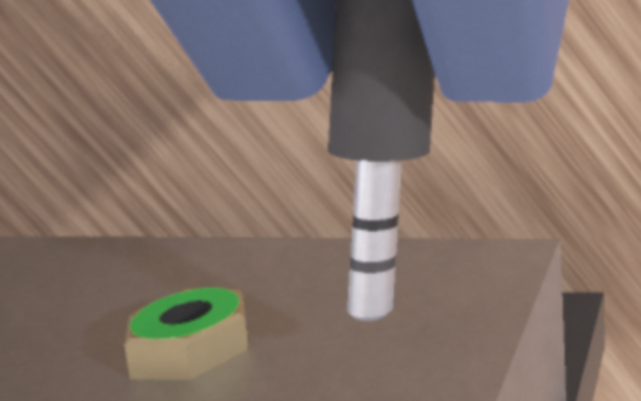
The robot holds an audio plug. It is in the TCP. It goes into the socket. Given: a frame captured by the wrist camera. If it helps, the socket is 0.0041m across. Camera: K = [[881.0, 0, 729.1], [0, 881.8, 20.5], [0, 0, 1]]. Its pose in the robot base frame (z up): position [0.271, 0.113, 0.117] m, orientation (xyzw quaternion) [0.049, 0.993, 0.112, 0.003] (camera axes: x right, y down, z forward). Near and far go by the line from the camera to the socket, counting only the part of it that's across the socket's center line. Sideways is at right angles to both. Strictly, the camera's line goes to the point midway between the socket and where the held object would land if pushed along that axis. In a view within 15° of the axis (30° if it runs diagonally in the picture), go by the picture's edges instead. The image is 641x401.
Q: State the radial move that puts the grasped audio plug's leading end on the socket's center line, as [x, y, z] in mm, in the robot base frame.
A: [17.5, -1.9, -3.4]
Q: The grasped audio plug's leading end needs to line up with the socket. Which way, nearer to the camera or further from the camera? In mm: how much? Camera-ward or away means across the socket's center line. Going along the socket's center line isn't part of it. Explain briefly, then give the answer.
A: Leading end at x=369, y=314, socket at x=186, y=312
Gap along the axis ≈ 2.0 mm
Pushed straight in, it lands at x=371, y=335
Its miss has a component of 66.2 px nearer to the camera
Scale that way ≈ 5.73 px/mm
Offset = 66.2 / 5.73 = 11.6 mm
=> 11.6 mm further
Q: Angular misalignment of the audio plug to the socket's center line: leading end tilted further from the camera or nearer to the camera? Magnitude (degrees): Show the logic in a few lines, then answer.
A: If it were straight, the audio plug would be seen about 61° from end-on
It's seen about 67° from end-on
Its back end leans 67 - 61 = 6° further from the camera, so its leading end points nearer to the camera
=> 6° nearer
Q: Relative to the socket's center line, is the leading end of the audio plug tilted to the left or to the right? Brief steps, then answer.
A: Leading end at x=369, y=314
20 mm back along its center line: x=384, y=77
If it were straight, that would be at x=349, y=84
The difference has a component of 38.5 px to the right
At about 13.43 px/mm, that's 38.5 / 13.43 = 2.9 mm
Its back end leans asin(2.9 / 20) = 8° that way, so its leading end points to the left
=> Left
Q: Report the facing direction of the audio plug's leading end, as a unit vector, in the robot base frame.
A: [0.19, 0.97, 0.15]
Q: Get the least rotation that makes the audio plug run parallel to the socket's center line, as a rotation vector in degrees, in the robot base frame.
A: [-8, 1, 5]
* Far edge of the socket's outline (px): x=186, y=301
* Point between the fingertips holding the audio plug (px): x=412, y=8
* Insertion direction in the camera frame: [-0.01, 0.98, 0.22]
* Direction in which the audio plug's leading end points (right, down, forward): [-0.09, 0.99, 0.08]
